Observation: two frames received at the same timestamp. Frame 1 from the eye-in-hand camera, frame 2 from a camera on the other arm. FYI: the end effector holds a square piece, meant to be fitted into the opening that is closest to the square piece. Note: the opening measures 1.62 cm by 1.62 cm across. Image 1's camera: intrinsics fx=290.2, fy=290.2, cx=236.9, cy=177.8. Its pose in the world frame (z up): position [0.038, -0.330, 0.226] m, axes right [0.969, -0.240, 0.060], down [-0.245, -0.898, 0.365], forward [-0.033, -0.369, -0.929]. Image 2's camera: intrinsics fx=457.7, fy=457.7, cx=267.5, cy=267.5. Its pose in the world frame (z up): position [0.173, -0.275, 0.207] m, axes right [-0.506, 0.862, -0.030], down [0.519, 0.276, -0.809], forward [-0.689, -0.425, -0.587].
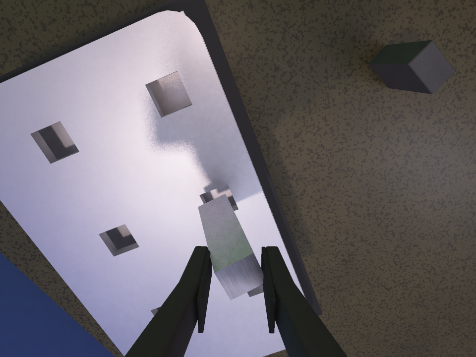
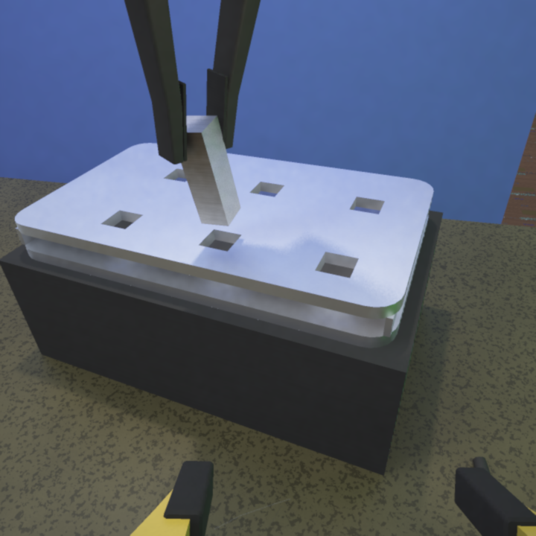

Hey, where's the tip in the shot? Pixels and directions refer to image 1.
[217, 211]

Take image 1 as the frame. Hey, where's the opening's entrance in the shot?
[219, 202]

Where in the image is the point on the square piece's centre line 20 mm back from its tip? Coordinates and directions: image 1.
[225, 234]

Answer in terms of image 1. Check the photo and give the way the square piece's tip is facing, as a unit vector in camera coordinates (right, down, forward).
[-0.24, -0.38, 0.90]

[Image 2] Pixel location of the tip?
[221, 215]

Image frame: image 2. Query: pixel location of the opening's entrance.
[220, 239]

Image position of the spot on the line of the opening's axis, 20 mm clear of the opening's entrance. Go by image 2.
[216, 204]

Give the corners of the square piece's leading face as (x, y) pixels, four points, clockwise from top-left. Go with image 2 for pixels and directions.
[214, 205], [240, 207], [228, 226], [201, 223]

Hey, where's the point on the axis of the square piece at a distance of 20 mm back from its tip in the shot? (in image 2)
[210, 180]

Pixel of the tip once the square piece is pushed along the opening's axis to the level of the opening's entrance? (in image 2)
[223, 240]

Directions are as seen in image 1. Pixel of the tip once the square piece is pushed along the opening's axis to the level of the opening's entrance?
[217, 199]

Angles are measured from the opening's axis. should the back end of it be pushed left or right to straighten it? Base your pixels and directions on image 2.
right

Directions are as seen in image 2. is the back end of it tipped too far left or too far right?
left

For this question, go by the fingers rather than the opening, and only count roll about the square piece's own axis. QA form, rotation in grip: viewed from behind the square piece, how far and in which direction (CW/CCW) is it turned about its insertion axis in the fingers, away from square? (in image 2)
23° CCW

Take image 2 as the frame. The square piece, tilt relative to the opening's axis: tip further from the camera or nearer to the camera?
further

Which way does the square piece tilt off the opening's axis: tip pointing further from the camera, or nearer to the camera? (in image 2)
further

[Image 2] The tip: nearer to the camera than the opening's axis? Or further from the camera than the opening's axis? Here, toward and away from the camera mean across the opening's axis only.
nearer
